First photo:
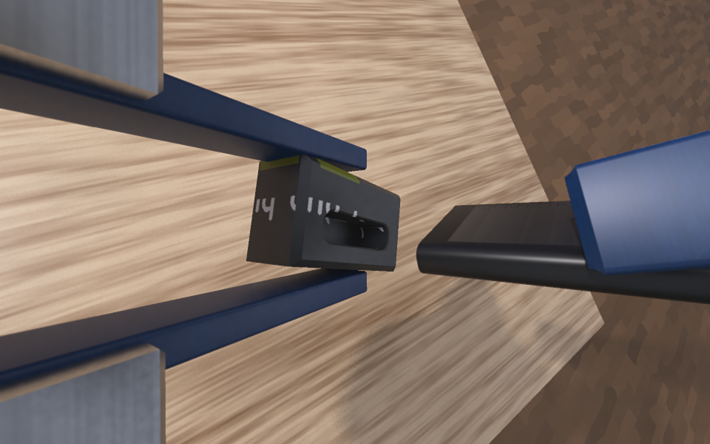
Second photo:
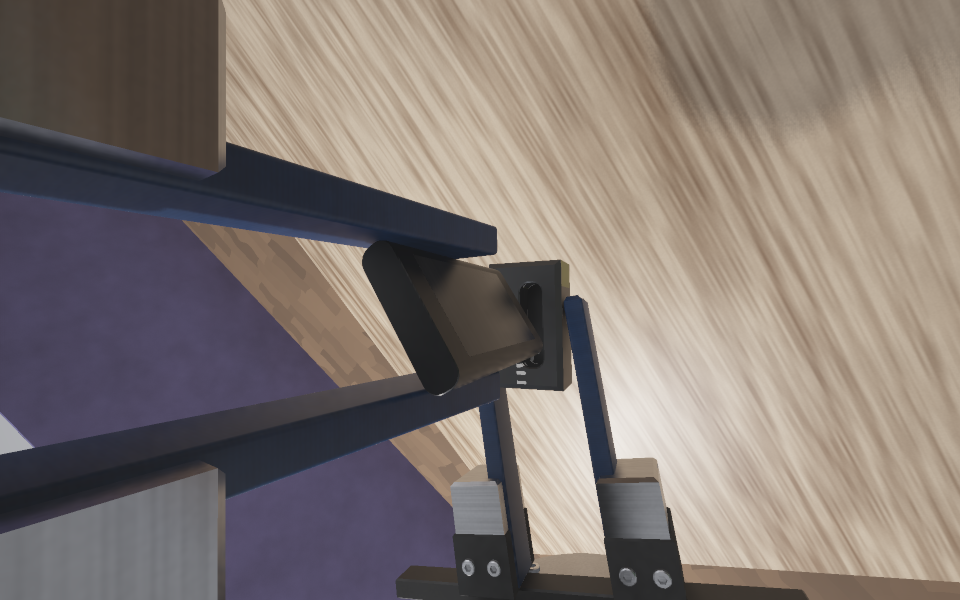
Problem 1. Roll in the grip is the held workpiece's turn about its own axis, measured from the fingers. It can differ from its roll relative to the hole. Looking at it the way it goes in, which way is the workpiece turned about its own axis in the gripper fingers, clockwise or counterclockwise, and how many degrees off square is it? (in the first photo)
31° counterclockwise
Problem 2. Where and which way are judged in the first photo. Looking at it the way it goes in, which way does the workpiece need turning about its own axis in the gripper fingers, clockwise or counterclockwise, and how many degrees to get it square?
31° clockwise
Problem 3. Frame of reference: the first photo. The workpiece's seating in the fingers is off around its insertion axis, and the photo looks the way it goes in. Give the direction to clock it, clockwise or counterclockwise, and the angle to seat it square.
clockwise, 31°
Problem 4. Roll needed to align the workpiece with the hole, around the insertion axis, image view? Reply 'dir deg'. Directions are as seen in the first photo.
cw 31
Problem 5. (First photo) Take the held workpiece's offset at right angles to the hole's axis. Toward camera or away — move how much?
3.9 mm toward the camera.
